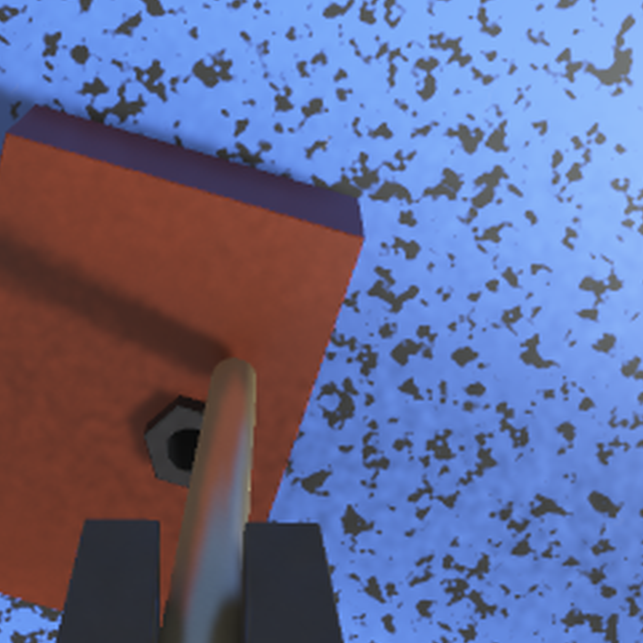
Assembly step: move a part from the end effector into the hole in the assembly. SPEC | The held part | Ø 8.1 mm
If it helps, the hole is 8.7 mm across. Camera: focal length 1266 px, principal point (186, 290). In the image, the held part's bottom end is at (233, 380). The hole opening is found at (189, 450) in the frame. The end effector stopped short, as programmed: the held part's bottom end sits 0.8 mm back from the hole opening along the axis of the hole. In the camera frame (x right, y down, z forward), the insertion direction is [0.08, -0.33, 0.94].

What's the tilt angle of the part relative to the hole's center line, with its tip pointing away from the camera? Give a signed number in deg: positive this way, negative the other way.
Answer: 9

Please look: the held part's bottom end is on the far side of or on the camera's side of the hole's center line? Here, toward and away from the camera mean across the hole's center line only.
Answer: camera's side

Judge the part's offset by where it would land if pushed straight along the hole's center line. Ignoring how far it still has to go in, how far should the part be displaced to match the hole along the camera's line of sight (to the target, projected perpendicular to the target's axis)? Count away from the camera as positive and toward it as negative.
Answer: +15.5 mm
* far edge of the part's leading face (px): (230, 401)
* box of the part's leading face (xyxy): [211, 358, 256, 402]
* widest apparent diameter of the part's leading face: 46 px
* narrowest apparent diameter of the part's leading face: 44 px
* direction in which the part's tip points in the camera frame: [0.07, -0.18, 0.98]
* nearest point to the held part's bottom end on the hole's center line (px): (189, 452)
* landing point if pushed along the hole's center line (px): (234, 378)
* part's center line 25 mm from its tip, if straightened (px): (226, 442)
